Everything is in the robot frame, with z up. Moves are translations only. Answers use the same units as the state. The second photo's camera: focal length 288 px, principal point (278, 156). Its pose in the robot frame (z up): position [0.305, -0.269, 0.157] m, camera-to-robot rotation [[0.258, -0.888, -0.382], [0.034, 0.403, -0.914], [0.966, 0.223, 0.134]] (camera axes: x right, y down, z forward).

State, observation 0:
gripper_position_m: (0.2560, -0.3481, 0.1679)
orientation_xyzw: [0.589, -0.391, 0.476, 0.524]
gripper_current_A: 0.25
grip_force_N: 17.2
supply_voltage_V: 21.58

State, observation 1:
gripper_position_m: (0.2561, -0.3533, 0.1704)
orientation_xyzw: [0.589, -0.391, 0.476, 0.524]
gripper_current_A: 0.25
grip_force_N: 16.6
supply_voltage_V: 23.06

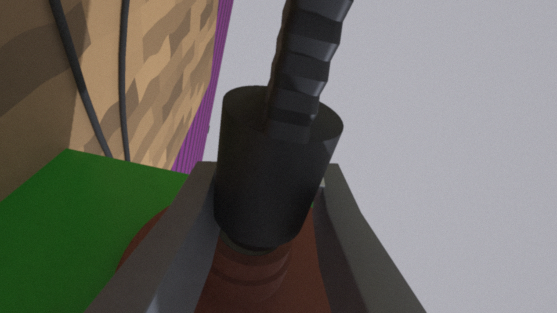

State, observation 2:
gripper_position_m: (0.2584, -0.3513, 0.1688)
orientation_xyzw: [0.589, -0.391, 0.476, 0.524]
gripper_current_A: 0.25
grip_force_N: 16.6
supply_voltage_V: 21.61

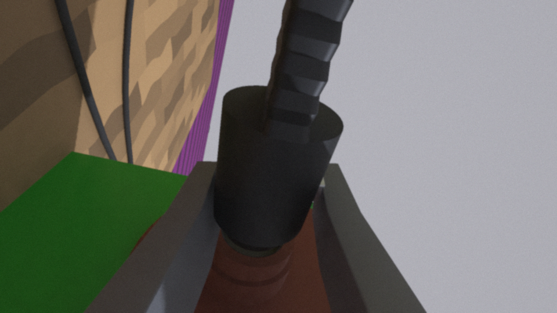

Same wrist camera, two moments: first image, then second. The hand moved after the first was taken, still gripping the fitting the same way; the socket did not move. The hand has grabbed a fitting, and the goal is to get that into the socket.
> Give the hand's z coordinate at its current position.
0.1688 m
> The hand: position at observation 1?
(0.2561, -0.3533, 0.1704)
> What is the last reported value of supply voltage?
21.61 V
